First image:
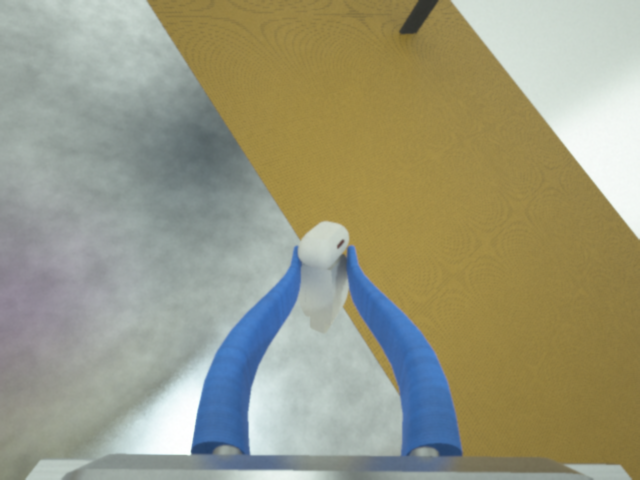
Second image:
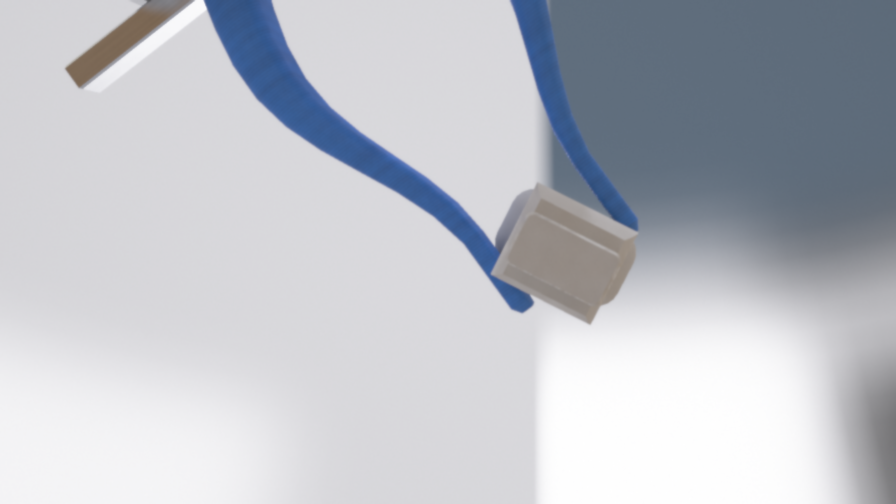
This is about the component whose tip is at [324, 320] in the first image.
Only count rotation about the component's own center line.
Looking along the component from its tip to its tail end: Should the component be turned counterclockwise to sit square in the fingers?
no
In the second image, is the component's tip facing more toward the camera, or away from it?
toward
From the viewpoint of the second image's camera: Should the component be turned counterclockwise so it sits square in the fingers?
no
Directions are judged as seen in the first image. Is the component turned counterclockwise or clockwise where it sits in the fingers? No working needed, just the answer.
clockwise
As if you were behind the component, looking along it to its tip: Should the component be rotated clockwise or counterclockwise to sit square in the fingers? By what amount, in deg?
27° counterclockwise
